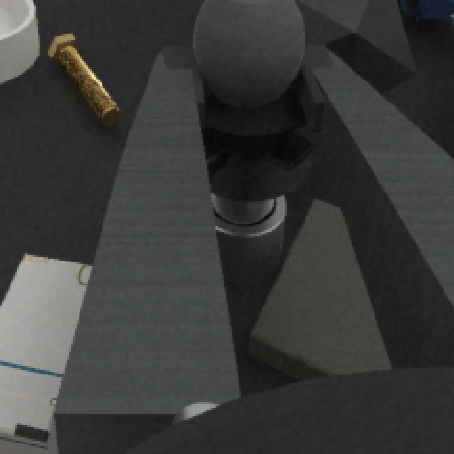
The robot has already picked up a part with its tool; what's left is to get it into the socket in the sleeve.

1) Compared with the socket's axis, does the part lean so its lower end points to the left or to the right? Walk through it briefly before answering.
Lower end at (241, 202)
50 mm back along its center line: (248, 35)
If it were straight, that would be at (256, 36)
The difference has a component of 7.8 px to the left
At about 4.68 px/mm, that's 7.8 / 4.68 = 1.7 mm
Its top leans asin(1.7 / 50) = 2° that way, so its lower end points to the right
=> right

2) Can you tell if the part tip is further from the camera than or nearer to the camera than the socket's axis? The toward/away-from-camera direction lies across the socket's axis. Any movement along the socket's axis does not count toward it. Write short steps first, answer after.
Lower end at (241, 202), socket at (240, 199)
Gap along the axis ≈ 3.1 mm
Pushed straight in, it lands at (240, 211)
Its miss has a component of 11.8 px nearer to the camera
Scale that way ≈ 2.82 px/mm
Offset = 11.8 / 2.82 = 4.2 mm
=> nearer

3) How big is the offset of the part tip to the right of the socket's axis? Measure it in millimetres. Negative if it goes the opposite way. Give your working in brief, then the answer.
Lower end at (241, 202), socket at (240, 199)
Gap along the axis ≈ 3.1 mm
Pushed straight in, it lands at (240, 211)
Its miss has a component of 1.2 px to the right
Scale that way ≈ 3.87 px/mm
Offset = 1.2 / 3.87 = 0.3 mm
=> +0.3

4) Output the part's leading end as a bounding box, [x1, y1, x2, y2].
[214, 183, 269, 223]

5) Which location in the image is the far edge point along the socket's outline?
(242, 175)

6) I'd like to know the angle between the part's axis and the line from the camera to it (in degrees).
44

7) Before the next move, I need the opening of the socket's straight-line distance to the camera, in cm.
17.1 cm

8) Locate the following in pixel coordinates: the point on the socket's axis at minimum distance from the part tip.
(241, 190)
